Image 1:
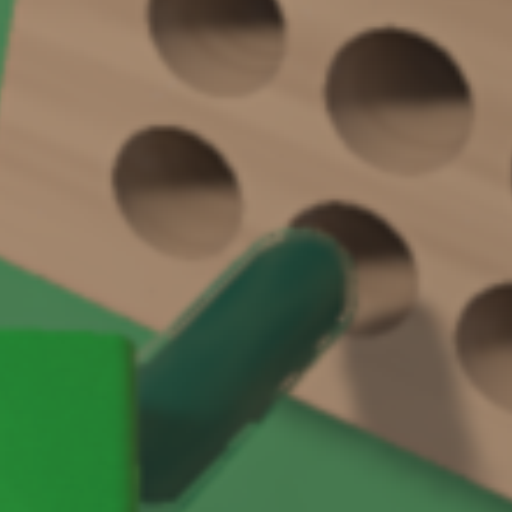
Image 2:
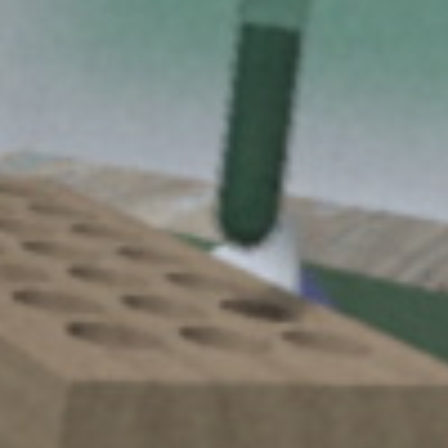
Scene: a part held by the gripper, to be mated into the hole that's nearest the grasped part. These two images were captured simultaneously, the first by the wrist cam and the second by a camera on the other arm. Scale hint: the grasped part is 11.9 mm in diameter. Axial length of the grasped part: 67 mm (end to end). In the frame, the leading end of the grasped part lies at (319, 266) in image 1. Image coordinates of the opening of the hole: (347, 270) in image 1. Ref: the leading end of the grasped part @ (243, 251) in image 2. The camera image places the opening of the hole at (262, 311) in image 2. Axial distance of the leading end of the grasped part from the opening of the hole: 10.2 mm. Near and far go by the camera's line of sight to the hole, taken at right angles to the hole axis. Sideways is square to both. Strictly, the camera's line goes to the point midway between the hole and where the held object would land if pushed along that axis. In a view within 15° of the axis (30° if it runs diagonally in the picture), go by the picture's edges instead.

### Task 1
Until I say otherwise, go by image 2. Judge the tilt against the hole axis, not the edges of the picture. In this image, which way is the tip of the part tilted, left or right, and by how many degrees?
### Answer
Right, 3 degrees
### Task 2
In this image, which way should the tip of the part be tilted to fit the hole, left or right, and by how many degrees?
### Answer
Left, 3 degrees
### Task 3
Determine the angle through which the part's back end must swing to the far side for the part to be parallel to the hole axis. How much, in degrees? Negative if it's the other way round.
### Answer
1
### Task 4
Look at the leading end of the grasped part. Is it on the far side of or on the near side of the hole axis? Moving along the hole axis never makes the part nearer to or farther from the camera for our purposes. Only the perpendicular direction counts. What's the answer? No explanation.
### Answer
Near side
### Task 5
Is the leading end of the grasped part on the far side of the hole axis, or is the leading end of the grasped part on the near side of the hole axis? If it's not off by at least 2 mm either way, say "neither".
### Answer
Near side
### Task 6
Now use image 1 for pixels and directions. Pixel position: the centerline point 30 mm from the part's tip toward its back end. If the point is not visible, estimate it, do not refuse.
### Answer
(181, 409)
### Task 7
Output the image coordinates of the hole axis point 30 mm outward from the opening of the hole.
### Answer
(210, 417)
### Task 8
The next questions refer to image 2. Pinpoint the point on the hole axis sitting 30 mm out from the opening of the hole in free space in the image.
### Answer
(294, 139)
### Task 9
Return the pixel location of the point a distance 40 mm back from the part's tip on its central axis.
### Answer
(273, 12)
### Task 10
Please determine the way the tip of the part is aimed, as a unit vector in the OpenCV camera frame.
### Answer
[-0.14, 0.97, 0.18]
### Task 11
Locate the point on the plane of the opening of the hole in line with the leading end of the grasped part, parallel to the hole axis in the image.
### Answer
(232, 309)
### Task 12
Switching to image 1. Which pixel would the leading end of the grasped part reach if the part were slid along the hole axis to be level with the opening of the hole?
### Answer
(363, 220)
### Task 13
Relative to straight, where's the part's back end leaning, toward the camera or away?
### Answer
It's leaning toward the camera.
